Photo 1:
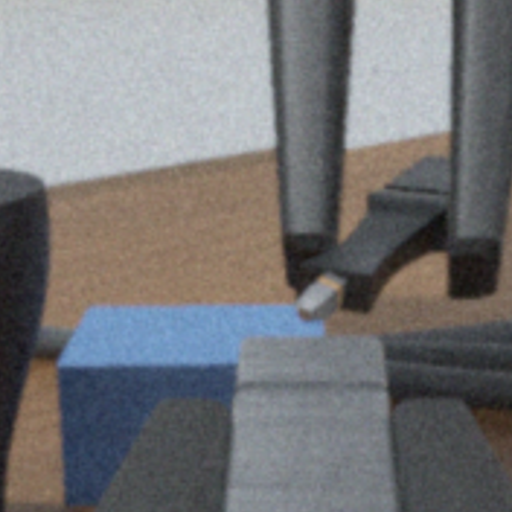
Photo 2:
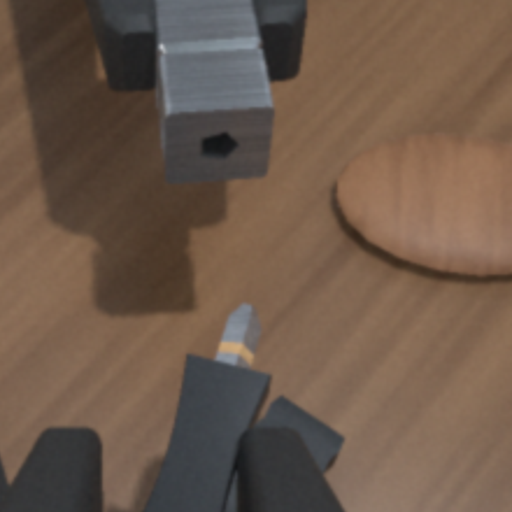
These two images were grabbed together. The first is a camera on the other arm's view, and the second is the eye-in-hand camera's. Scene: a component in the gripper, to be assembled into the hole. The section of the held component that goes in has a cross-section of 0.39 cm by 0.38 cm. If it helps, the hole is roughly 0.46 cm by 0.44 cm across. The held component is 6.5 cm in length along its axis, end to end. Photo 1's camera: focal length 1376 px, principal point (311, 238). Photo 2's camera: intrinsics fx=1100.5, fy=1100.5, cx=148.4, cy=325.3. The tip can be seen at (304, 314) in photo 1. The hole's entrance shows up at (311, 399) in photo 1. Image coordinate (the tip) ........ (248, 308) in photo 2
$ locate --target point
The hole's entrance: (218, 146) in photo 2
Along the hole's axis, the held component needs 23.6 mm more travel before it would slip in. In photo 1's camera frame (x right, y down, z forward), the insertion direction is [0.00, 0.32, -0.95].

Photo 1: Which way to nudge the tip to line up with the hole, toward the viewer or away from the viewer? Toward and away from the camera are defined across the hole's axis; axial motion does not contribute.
Toward

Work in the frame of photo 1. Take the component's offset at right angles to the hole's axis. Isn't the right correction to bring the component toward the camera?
Yes

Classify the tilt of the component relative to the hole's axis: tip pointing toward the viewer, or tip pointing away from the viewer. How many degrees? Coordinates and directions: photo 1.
Toward, 1.5 deg

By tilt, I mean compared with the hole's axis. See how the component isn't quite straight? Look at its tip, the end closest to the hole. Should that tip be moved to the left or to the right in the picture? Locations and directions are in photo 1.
Right

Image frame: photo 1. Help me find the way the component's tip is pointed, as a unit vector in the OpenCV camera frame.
[-0.37, 0.27, -0.89]

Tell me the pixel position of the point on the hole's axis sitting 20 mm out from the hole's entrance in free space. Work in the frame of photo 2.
(238, 277)

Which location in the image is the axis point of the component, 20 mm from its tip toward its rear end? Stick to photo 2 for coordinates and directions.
(200, 464)

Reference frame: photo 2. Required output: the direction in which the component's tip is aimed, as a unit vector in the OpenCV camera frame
[0.29, -0.81, 0.50]

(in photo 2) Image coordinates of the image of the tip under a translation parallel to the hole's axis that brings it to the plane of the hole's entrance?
(224, 151)

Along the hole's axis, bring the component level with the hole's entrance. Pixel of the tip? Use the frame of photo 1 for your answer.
(302, 408)

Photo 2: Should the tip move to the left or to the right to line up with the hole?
Left

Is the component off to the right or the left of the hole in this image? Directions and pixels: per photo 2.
The right
